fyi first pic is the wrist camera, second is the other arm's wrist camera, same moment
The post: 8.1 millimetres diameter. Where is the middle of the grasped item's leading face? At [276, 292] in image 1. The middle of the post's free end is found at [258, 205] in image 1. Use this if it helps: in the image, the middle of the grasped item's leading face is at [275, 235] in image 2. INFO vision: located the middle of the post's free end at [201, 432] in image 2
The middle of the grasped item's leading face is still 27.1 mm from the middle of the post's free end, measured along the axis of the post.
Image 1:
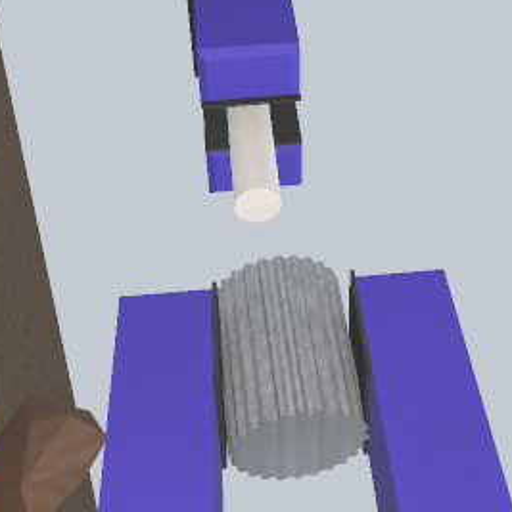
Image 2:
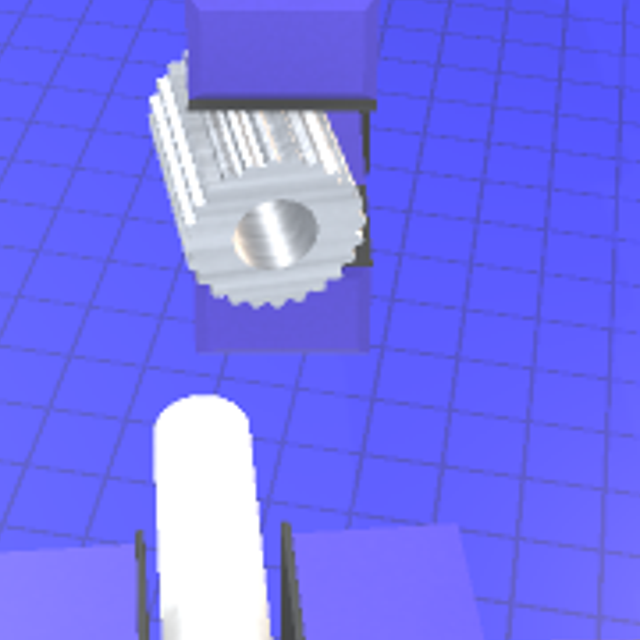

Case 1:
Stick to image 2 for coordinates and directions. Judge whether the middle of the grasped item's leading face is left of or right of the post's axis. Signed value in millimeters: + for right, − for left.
+9
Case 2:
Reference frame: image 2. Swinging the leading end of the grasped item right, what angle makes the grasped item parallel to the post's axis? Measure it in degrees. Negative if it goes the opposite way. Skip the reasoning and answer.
-6.8
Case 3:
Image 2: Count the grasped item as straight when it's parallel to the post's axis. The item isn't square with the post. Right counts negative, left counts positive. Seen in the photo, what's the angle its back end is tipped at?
6.8°
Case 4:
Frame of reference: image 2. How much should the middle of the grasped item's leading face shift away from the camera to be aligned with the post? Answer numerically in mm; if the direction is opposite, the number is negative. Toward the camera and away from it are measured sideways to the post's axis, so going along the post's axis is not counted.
0
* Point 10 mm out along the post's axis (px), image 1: [262, 248]
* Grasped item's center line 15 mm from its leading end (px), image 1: [290, 386]
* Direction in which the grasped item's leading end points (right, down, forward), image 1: [-0.17, -0.67, 0.72]
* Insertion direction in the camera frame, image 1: [-0.14, -0.58, 0.80]
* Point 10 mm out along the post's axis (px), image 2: [196, 358]
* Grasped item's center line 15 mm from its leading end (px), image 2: [246, 150]
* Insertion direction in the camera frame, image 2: [0.10, 0.51, -0.85]
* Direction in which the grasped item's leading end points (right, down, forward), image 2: [0.22, 0.53, -0.82]
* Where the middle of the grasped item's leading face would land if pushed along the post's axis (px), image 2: [301, 416]
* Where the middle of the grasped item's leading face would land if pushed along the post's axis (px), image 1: [262, 168]
